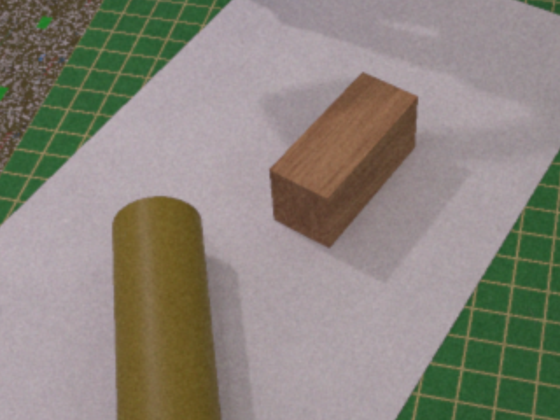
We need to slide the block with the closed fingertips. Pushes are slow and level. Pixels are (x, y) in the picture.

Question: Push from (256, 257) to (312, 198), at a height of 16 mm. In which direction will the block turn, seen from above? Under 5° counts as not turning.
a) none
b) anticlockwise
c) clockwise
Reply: a
